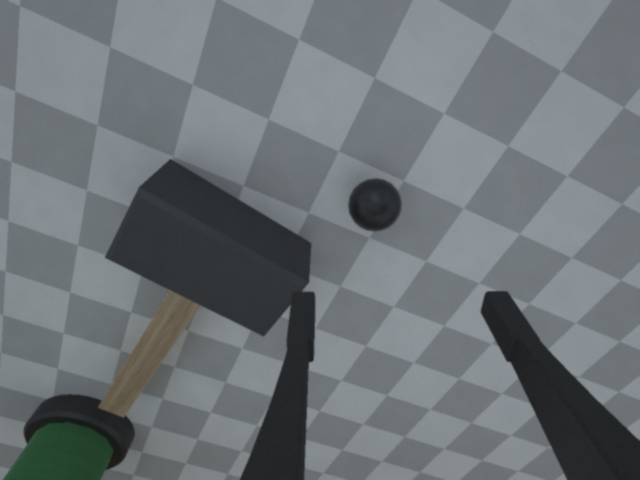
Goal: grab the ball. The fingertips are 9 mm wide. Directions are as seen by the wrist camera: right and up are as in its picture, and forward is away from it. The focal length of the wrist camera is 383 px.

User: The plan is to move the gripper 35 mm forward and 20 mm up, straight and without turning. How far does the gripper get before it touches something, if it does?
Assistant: All the way

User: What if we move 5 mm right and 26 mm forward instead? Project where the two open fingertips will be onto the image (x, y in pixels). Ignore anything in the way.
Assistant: [327, 293] and [470, 292]

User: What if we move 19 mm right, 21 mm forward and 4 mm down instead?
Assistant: [356, 303] and [503, 303]

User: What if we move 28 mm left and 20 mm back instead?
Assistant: [234, 311] and [425, 311]

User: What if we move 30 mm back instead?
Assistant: [314, 317] and [521, 317]

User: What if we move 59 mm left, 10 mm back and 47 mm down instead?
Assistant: [159, 431] and [336, 431]

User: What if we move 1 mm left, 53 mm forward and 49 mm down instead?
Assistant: [315, 376] and [439, 376]

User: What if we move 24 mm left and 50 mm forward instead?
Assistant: [271, 287] and [397, 286]
